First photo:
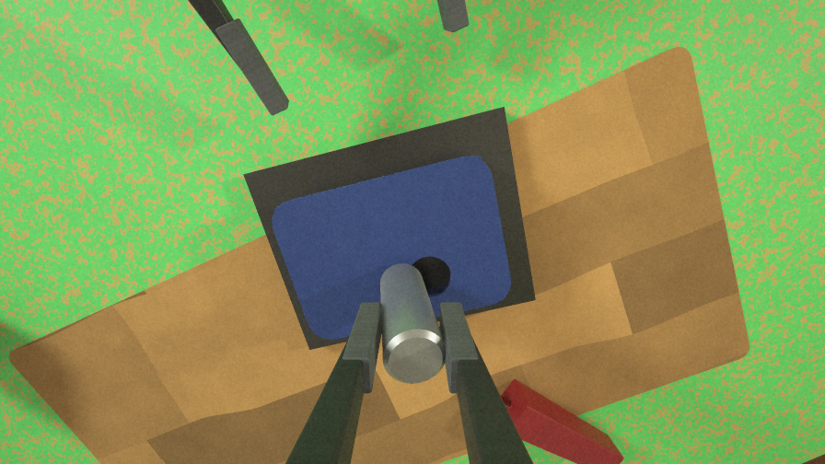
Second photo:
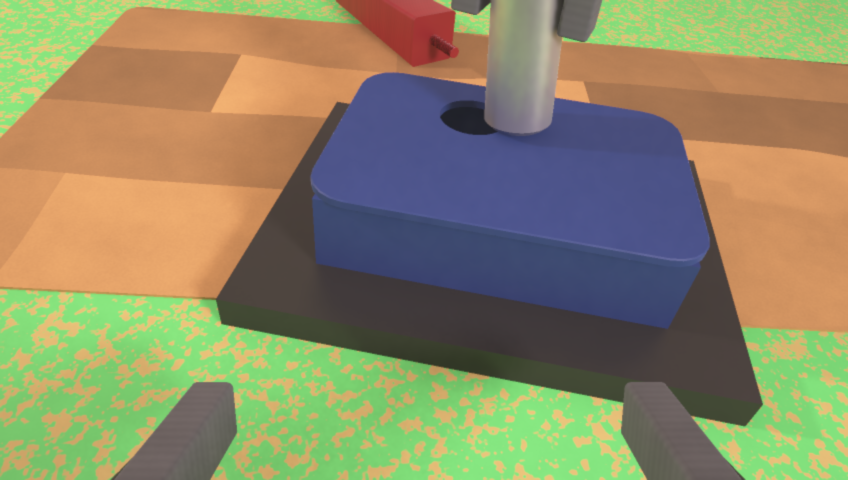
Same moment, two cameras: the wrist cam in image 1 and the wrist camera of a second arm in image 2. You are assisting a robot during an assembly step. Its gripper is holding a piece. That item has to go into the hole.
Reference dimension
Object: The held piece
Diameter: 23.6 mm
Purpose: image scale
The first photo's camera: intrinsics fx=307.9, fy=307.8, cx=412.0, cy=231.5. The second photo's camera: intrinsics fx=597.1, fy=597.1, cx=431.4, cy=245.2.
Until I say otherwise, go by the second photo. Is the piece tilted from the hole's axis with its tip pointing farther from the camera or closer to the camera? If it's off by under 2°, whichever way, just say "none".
Closer

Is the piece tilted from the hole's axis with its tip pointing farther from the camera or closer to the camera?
Closer

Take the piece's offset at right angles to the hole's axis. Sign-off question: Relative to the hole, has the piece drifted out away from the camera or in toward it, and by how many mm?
In toward the camera, 1.7 mm

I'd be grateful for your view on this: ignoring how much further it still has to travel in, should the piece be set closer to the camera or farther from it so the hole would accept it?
farther

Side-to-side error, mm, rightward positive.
15.9 mm

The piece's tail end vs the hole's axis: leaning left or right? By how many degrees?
6° left

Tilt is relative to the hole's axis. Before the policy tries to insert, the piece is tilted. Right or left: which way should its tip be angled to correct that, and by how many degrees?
Left, 6 degrees
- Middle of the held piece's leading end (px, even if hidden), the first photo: (401, 281)
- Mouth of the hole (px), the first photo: (429, 277)
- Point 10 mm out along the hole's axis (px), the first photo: (430, 284)
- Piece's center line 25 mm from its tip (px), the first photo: (405, 304)
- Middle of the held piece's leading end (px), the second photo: (517, 123)
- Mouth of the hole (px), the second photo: (473, 117)
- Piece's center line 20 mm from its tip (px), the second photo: (522, 68)
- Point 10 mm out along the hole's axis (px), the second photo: (477, 91)
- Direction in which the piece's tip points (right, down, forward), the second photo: [0.00, 0.80, 0.61]
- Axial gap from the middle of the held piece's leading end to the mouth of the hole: 1.3 mm
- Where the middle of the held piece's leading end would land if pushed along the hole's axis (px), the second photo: (516, 126)
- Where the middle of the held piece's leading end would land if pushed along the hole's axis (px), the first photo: (401, 280)

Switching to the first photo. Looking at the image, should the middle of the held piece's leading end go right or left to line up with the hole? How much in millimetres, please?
15.9 mm right

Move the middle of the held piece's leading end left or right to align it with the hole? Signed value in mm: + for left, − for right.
-15.9

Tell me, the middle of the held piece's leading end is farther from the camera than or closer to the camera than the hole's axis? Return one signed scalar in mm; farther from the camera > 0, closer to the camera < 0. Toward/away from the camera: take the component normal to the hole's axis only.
1.8

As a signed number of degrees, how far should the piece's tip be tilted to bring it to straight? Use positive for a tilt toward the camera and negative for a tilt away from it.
-2°

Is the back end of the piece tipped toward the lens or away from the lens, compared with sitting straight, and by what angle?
Away from the lens, 2°
